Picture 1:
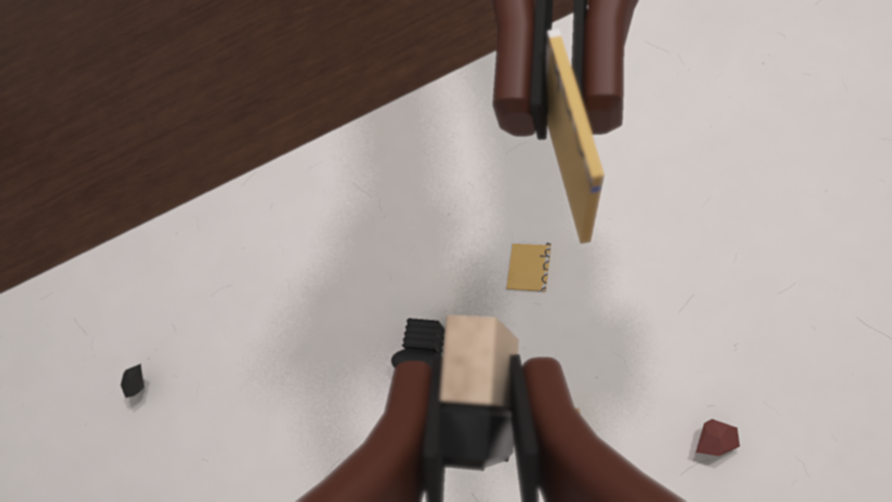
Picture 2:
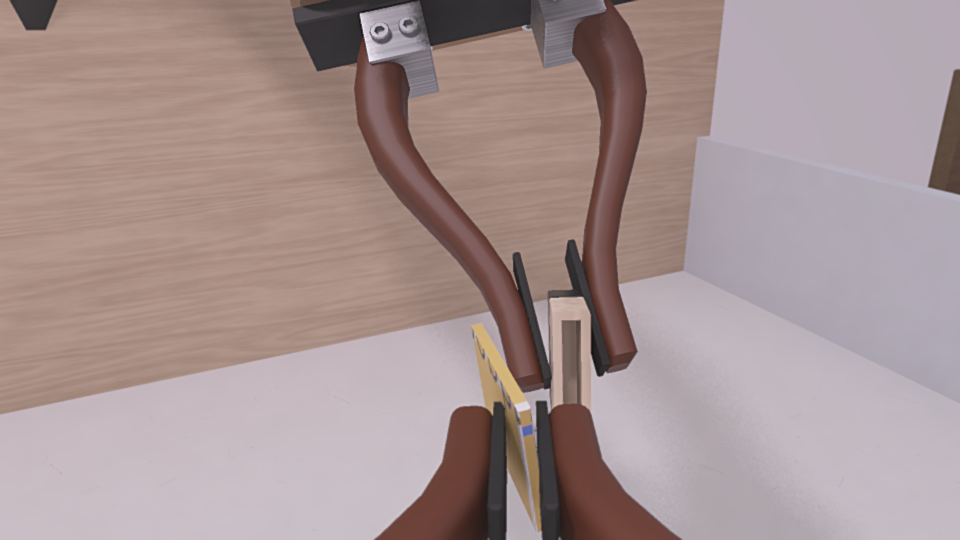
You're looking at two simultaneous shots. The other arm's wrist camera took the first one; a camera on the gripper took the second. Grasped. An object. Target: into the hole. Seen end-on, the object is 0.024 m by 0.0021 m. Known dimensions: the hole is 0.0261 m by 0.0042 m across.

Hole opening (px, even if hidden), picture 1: (486, 328)
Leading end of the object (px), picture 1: (591, 213)
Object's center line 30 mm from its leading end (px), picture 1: (553, 81)
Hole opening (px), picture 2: (572, 376)
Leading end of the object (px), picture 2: (485, 377)
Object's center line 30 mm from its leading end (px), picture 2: (530, 465)
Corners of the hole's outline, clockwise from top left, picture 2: (561, 320), (580, 320), (582, 430), (563, 430)
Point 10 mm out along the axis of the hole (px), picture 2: (575, 392)
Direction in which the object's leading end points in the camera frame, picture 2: [-0.24, -0.33, 0.91]
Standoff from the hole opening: 20 mm
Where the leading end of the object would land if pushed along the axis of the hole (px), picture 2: (488, 347)
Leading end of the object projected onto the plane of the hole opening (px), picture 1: (588, 327)
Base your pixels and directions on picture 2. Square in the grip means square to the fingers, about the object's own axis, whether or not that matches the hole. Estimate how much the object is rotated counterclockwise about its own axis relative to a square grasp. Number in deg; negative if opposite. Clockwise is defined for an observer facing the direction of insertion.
6
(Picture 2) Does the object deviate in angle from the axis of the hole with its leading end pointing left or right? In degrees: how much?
Left, 15°
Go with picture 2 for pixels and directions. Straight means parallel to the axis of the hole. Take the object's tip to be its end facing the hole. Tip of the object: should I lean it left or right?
Right.
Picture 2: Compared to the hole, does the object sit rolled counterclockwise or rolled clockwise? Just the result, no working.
Counterclockwise
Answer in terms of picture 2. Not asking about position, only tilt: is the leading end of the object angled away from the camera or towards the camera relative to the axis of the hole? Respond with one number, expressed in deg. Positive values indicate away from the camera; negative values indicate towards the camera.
-11
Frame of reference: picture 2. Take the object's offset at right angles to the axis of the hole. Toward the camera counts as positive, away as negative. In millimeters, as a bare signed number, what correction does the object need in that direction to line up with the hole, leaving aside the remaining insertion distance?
-8
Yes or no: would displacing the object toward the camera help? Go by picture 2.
No
